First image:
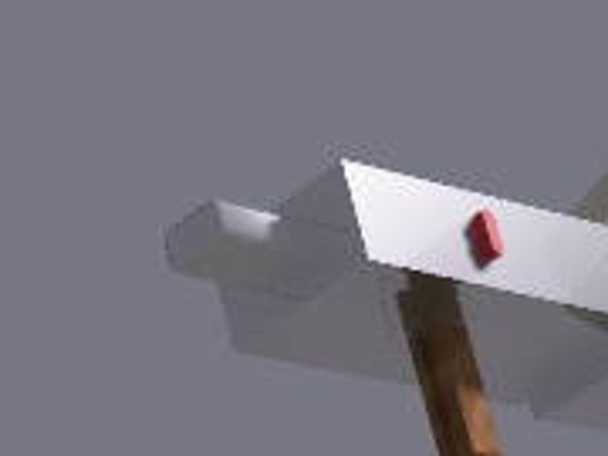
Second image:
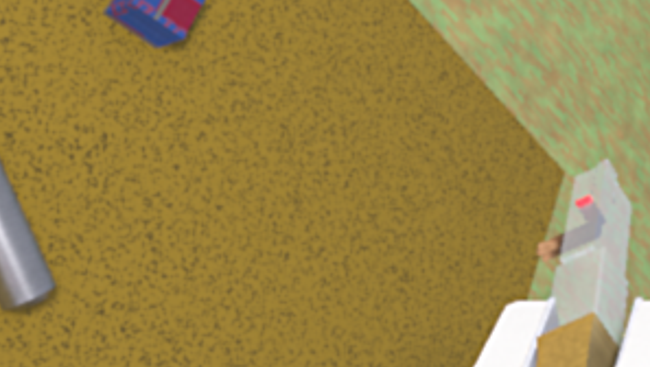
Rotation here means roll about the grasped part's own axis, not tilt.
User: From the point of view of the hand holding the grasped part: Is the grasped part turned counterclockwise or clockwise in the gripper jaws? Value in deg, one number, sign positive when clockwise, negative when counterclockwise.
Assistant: -21.0
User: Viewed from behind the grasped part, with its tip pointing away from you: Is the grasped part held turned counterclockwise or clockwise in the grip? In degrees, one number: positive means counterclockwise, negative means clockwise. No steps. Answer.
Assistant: 21.0
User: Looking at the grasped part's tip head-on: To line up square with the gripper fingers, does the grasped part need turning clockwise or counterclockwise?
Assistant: Counterclockwise
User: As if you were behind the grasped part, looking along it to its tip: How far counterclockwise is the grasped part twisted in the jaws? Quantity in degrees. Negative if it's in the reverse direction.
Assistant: 21.0
